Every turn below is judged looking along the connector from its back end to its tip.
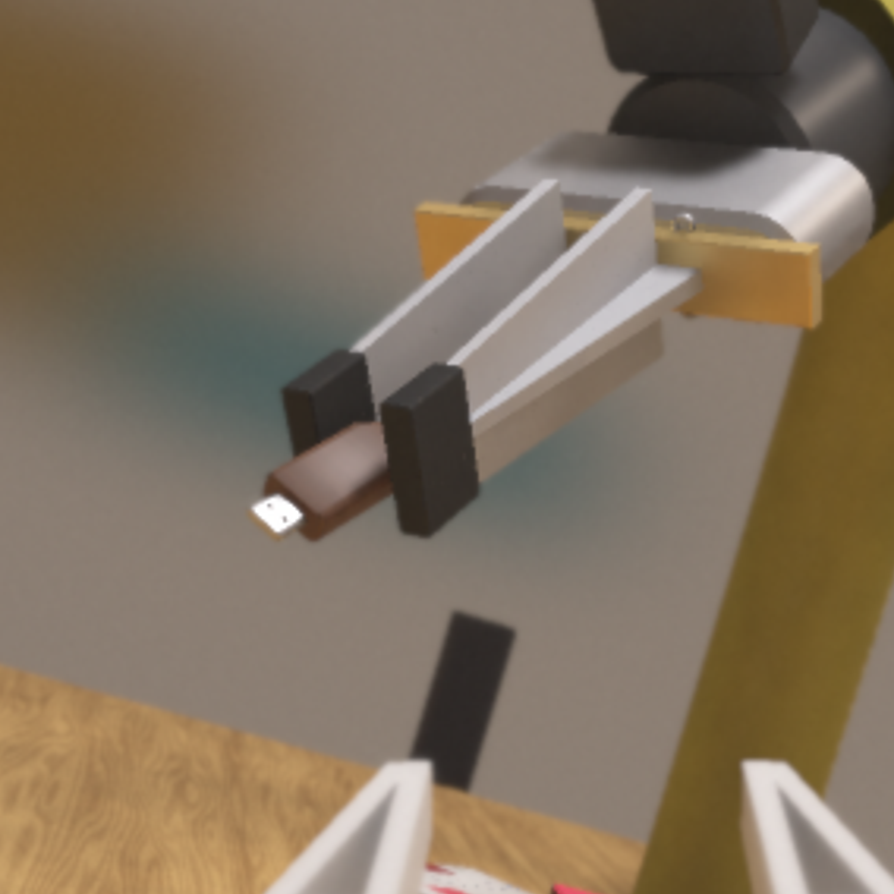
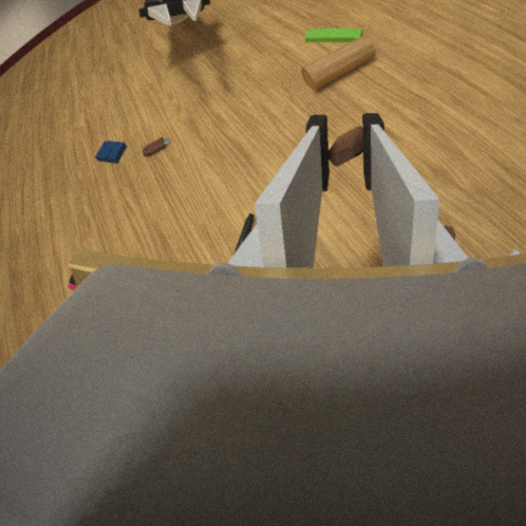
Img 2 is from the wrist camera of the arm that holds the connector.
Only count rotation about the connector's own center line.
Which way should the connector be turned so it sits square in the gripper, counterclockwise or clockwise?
Clockwise

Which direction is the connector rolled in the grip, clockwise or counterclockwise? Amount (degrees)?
29 degrees counterclockwise

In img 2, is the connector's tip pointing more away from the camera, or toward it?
Away
